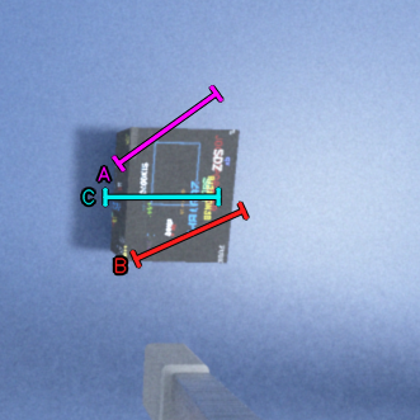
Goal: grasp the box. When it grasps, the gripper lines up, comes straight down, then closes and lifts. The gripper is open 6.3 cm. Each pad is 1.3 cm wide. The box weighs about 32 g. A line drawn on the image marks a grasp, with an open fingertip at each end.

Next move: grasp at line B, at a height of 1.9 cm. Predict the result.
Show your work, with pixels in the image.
Open fingertips: (135, 258) and (243, 210)
Way in: a finger hits the box at (137, 252).
Answer: A finger hits the box on the way in.
